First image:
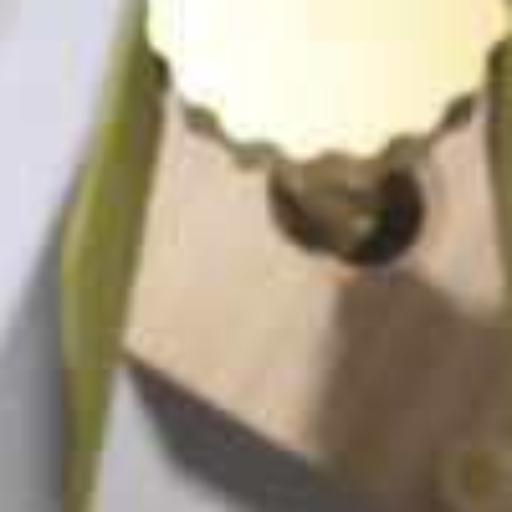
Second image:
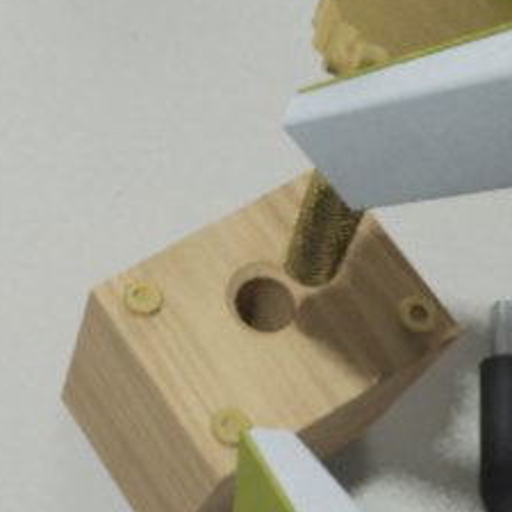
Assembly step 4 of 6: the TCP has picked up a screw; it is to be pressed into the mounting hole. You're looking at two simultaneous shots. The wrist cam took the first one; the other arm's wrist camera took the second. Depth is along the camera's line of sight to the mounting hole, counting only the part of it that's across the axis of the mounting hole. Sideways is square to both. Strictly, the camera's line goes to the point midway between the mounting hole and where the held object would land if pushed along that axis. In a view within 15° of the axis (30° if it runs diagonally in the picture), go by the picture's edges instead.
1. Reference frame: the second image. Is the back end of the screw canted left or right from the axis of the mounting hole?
left

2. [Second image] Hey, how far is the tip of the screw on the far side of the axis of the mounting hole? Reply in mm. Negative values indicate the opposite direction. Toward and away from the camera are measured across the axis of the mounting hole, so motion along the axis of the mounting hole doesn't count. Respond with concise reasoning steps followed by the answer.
Tip at (309,264), mounting hole at (268,299)
Gap along the axis ≈ 19.5 mm
Pushed straight in, it lands at (275,319)
Its miss has a component of 13.2 px closer to the camera
Scale that way ≈ 5.96 px/mm
Offset = 13.2 / 5.96 = 2.2 mm
Final answer: -2.2

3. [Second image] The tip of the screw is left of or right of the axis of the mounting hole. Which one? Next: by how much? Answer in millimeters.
2.4 mm right

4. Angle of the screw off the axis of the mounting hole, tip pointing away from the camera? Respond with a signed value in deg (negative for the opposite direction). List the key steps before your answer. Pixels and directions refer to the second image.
If it were straight, the screw would be seen about 30° from end-on
It's seen about 34° from end-on
Its back end leans 34 - 30 = 4° farther from the camera, so its tip points closer to the camera
Final answer: -4

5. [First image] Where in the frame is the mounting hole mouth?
(368,206)

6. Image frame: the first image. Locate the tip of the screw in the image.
(322,202)

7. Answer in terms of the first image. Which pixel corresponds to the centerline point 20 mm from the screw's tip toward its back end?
(324,133)

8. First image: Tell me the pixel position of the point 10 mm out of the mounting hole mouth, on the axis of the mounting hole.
(361,189)

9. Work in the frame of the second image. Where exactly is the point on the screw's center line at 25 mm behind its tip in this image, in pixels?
(353,156)

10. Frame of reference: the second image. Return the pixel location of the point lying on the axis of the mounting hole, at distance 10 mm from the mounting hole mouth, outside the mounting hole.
(284,272)

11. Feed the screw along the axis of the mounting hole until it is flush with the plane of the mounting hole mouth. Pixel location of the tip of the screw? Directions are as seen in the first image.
(338,235)

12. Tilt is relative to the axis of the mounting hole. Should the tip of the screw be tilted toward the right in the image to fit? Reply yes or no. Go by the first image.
yes

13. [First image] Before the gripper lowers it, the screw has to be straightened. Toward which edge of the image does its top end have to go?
Left

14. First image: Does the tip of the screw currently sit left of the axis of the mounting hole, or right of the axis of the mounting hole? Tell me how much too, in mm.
2.3 mm left

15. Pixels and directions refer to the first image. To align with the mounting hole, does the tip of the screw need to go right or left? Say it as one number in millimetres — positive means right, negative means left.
2.3

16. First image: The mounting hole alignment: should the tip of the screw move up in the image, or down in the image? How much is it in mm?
2.2 mm up

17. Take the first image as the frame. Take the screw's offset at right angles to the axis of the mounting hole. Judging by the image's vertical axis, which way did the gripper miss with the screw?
Down
